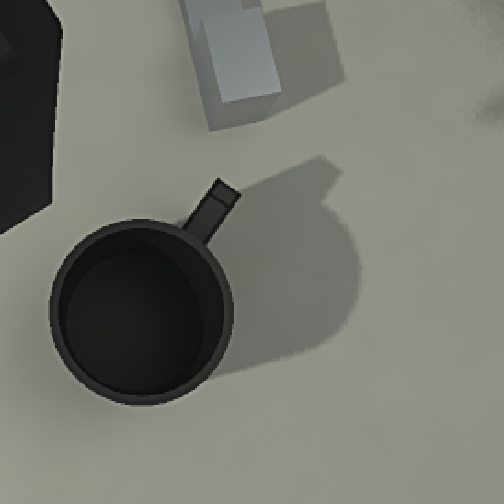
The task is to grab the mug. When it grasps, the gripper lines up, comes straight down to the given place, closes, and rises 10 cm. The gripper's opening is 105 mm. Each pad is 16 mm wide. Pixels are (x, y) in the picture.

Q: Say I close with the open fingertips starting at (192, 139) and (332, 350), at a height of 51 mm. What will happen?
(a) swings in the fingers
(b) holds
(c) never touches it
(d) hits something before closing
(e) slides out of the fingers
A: b
